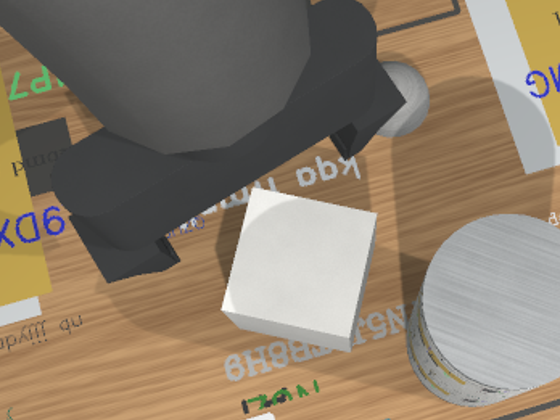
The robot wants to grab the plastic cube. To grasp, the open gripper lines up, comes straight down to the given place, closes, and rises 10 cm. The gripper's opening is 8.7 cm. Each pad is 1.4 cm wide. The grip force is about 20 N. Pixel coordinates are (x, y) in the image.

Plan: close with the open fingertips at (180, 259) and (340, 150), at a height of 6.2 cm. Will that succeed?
No.
